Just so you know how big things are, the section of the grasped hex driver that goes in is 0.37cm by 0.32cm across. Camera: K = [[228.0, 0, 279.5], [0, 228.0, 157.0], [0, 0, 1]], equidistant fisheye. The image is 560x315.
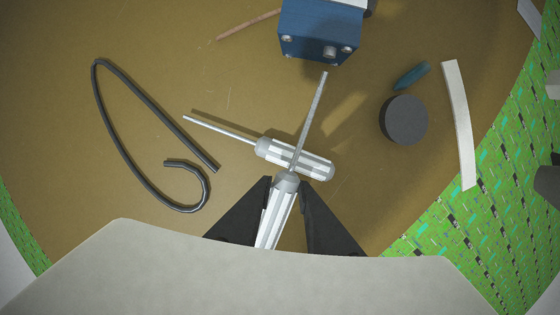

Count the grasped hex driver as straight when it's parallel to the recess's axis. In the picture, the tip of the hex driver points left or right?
right

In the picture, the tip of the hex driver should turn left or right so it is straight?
left

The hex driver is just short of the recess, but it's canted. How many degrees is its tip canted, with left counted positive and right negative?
-9°
